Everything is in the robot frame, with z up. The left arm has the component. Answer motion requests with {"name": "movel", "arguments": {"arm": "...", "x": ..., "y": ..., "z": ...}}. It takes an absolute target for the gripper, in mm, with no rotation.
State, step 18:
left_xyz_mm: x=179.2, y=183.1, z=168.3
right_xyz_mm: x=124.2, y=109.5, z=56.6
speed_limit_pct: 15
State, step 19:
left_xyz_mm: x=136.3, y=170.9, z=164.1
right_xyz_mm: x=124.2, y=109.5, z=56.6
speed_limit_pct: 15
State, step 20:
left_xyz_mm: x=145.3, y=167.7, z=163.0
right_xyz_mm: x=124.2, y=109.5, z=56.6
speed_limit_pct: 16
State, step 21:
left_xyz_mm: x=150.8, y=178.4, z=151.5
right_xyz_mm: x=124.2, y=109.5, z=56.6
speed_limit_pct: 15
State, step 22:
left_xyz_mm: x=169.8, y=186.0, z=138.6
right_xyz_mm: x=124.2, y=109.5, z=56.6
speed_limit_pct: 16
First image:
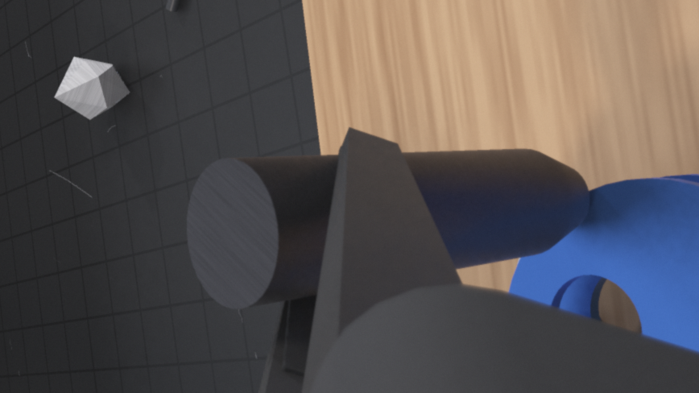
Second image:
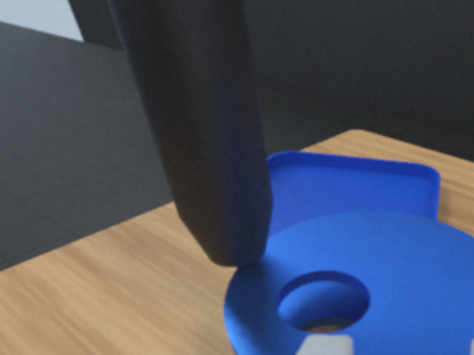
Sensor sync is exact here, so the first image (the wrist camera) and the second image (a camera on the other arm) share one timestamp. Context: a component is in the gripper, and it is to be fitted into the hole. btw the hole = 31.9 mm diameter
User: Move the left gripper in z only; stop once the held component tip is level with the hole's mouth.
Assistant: {"name": "movel", "arguments": {"arm": "left", "x": 169.8, "y": 186.0, "z": 134.7}}
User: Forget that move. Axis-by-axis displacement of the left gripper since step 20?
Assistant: x=24.5, y=18.3, z=-24.4
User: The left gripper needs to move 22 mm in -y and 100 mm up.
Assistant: {"name": "movel", "arguments": {"arm": "left", "x": 169.8, "y": 164.0, "z": 238.6}}
